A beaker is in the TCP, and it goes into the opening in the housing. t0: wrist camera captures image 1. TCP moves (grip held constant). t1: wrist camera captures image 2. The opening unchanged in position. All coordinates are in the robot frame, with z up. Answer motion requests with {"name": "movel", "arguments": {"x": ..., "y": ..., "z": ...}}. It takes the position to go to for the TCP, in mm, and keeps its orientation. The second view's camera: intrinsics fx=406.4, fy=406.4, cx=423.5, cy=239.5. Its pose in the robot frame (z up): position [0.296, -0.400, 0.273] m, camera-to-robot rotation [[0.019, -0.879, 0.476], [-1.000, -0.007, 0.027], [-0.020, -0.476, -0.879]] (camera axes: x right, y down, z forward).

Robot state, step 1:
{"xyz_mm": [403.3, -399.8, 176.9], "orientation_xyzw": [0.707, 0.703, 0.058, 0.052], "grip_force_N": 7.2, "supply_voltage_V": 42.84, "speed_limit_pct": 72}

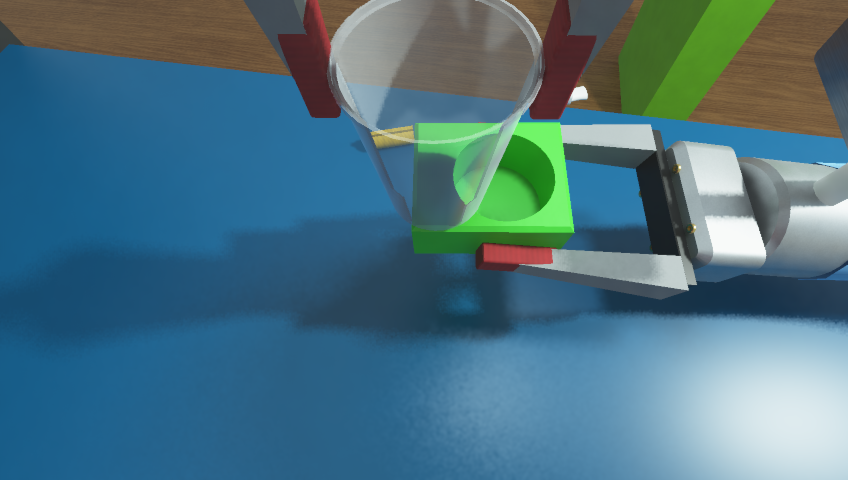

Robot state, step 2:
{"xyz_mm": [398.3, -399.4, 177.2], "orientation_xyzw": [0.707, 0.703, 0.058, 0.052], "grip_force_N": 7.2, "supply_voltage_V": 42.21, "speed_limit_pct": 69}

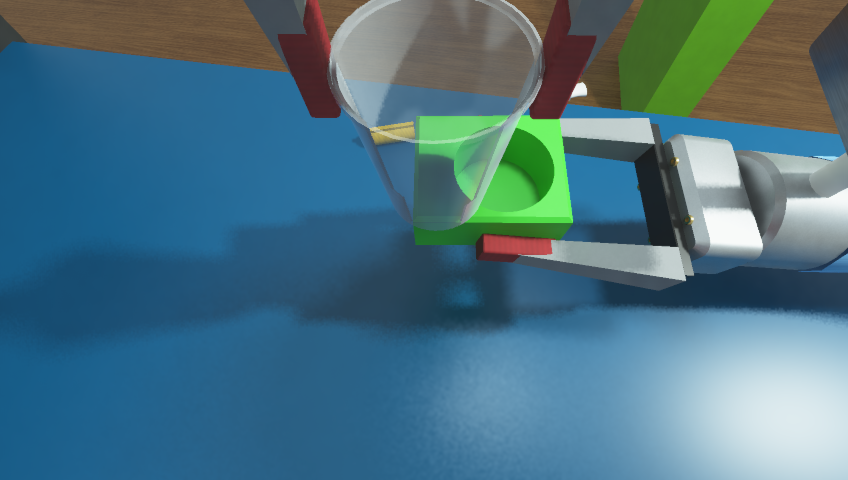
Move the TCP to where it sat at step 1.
{"name": "movel", "arguments": {"x": 403.3, "y": -399.8, "z": 176.9}}

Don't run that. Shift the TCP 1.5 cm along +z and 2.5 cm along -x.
{"name": "movel", "arguments": {"x": 373.3, "y": -399.4, "z": 192.2}}
